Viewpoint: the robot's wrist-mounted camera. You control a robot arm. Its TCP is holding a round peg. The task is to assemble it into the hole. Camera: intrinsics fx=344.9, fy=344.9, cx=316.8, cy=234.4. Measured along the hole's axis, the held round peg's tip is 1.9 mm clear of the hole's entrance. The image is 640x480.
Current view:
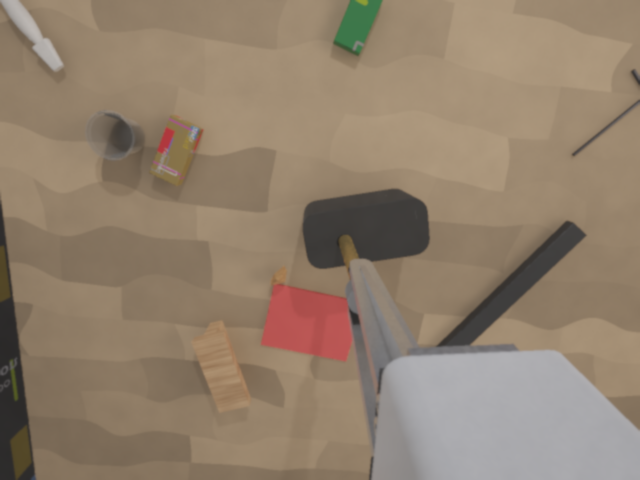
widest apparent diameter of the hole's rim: 14 px
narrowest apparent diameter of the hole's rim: 14 px
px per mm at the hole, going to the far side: 1.4
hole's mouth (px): [344, 242]
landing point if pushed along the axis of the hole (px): [344, 240]
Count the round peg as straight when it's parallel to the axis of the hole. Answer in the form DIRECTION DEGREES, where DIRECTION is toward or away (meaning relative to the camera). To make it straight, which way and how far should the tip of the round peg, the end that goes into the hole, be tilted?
away 8
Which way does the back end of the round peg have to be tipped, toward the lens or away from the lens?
Toward the lens
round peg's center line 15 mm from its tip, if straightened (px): [347, 247]
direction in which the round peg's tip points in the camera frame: [-0.07, -0.39, 0.92]
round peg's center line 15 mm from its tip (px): [348, 250]
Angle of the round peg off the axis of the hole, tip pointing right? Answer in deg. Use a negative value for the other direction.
0
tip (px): [345, 240]
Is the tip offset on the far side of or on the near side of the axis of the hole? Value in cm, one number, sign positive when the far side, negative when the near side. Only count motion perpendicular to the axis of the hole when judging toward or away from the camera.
-0.14
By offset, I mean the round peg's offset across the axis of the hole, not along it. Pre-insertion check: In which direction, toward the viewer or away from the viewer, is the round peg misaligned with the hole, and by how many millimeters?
Toward the viewer, 1.4 mm
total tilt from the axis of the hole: 8 degrees
